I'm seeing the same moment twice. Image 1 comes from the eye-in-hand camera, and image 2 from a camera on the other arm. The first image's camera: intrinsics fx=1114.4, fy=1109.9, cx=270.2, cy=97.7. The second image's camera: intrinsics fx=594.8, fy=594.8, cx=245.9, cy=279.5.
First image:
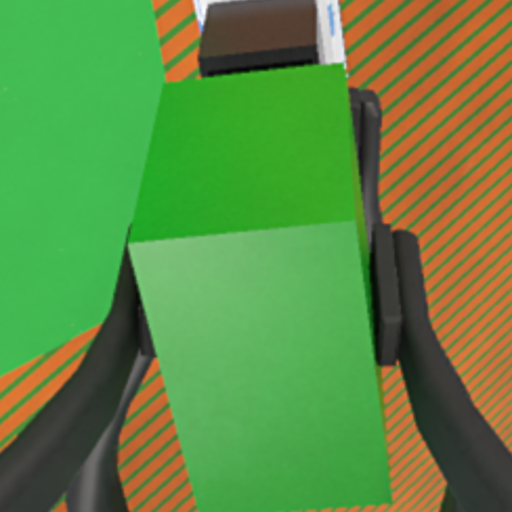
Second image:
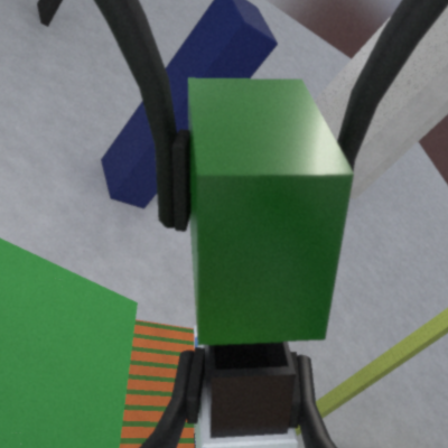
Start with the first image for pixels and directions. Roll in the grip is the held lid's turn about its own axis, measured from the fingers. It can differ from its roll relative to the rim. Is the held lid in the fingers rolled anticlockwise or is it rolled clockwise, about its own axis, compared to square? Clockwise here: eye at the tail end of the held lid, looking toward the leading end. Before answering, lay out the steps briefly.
Across its leading end, its midline runs from [192, 213] to [361, 195]
Square in the fingers, that would run from [191, 201] to [362, 208]
So it's rolled about 10° anticlockwise
=> Anticlockwise

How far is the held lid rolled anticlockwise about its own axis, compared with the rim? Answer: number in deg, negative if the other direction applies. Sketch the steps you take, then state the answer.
Across its leading end, its midline runs from [192, 213] to [361, 195]
Matched to the rim, that would run from [192, 213] to [361, 195]
So it's rolled about 0°
=> 0

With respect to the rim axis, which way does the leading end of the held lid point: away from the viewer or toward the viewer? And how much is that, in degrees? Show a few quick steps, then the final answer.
If it were straight, the held lid would be seen about 35° from end-on
It's seen about 36° from end-on
Its tail end leans 36 - 35 = 1° away from the viewer, so its leading end points toward the viewer
=> Toward, 1°

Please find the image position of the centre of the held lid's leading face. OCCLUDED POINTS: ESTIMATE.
[276, 204]

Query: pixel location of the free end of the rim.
[275, 158]

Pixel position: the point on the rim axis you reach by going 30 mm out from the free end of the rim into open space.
[270, 287]

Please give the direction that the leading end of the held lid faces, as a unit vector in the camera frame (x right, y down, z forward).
[0.03, -0.50, 0.86]

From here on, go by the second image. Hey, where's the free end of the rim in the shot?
[244, 317]

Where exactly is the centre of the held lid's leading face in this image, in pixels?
[249, 274]

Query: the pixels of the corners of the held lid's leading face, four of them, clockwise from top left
[189, 222], [287, 220], [325, 341], [197, 346]

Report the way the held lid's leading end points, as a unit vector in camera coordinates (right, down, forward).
[-0.05, 0.80, 0.60]

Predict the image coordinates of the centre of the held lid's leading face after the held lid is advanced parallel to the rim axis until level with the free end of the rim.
[246, 317]

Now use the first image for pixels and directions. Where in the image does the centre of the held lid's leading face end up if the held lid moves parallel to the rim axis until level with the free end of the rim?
[278, 158]

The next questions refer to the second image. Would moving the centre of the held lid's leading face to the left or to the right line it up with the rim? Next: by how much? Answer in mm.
Left, 0.5 mm
